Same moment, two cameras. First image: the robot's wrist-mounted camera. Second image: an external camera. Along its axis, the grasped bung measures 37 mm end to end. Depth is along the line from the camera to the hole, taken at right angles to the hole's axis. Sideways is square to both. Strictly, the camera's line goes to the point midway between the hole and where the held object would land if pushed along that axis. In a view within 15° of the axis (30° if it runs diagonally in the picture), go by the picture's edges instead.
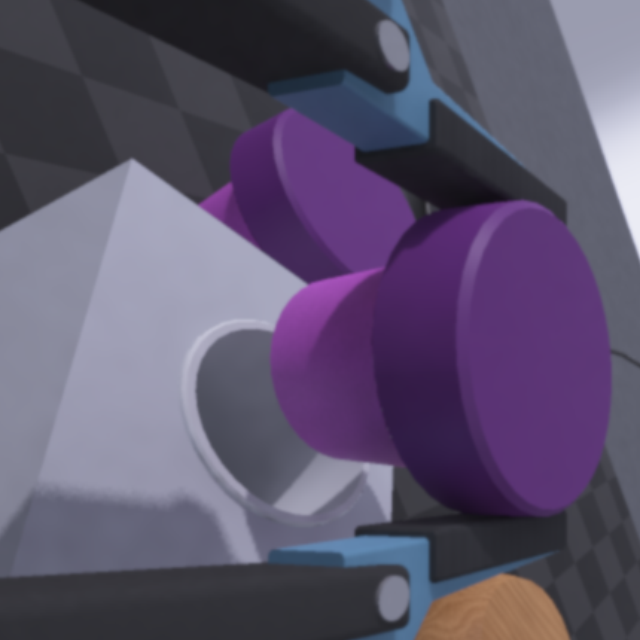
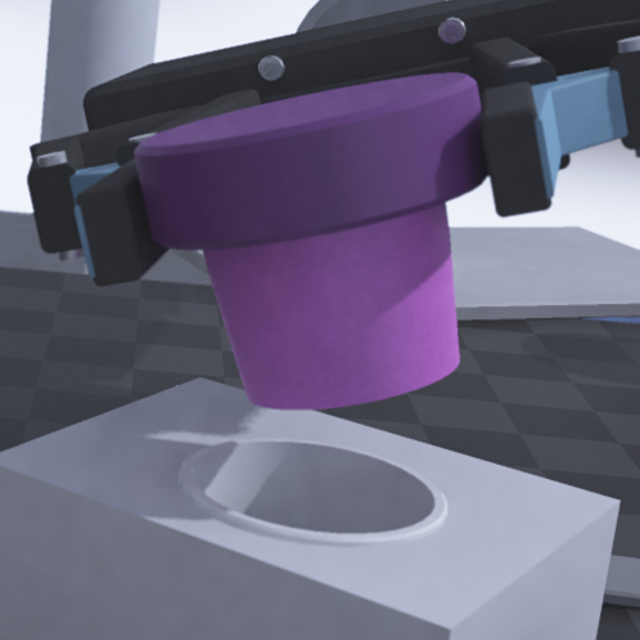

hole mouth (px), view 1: [290, 421]
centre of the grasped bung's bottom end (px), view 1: [346, 371]
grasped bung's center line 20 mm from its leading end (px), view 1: [456, 367]
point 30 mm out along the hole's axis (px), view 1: [440, 361]
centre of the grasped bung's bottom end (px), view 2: [351, 377]
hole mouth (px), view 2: [312, 484]
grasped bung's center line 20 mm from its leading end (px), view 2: [323, 232]
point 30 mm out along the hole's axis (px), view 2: [338, 269]
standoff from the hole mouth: 15 mm
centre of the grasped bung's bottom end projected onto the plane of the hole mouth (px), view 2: [338, 481]
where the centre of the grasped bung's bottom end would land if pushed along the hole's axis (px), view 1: [273, 401]
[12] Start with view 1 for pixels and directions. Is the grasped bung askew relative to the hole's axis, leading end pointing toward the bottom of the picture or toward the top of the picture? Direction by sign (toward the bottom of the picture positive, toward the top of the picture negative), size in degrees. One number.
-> -15.8
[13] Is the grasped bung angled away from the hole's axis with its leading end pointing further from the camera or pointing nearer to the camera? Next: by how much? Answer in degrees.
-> 7.6 deg further
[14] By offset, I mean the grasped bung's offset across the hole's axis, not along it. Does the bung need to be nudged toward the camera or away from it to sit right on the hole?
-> Away from it
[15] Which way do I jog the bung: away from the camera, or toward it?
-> away
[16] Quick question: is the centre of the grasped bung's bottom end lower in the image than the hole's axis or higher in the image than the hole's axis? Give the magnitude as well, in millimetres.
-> 4 mm higher
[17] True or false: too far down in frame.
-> False
